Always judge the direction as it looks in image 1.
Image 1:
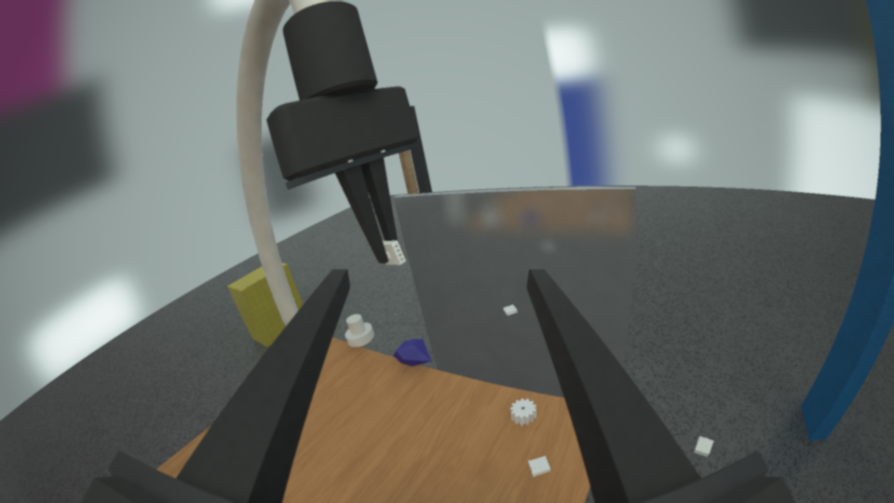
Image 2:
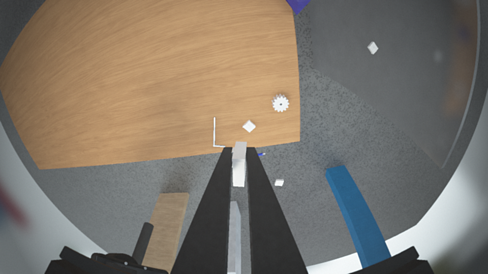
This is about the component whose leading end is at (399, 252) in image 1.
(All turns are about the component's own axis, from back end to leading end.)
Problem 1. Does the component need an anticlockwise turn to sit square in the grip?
no
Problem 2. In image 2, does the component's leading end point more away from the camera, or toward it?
away
